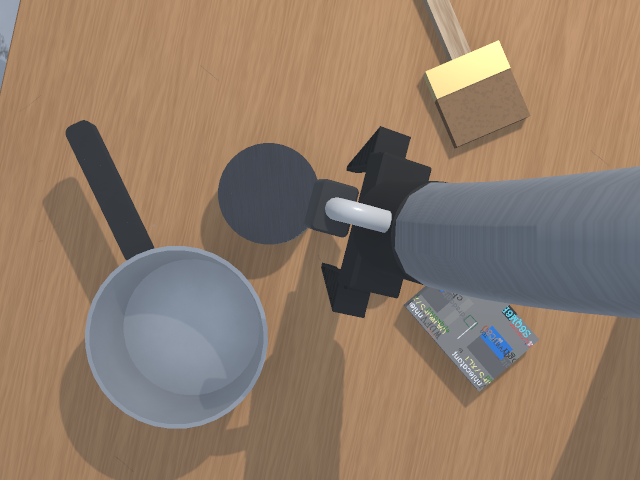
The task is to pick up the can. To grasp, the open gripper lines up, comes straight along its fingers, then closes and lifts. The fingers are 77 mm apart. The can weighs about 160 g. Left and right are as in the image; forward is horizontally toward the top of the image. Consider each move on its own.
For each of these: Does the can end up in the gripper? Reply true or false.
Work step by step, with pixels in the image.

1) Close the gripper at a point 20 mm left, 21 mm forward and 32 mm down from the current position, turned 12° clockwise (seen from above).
Open fingertips: [294, 235] and [333, 154]
Their height above the table: 19 mm
Way in: a finger hits the can at [296, 236].
Answer: false

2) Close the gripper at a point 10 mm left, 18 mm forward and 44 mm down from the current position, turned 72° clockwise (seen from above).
Open fingertips: [281, 201] and [369, 195]
Their height above the table: 7 mm
Way in: a finger hits the can at [279, 219].
Answer: false
